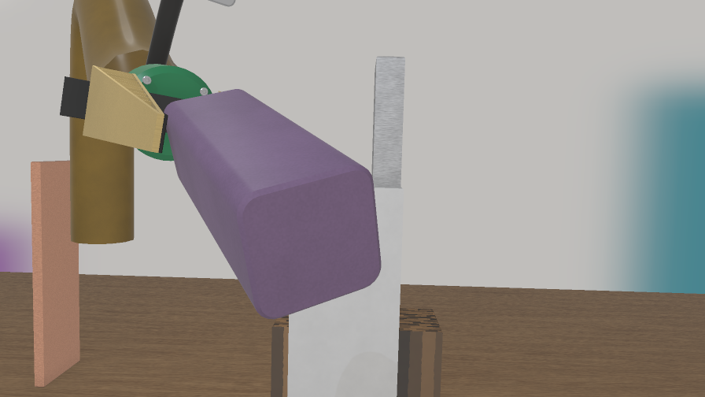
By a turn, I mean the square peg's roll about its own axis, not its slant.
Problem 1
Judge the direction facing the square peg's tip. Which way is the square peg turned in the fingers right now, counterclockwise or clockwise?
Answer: Counterclockwise
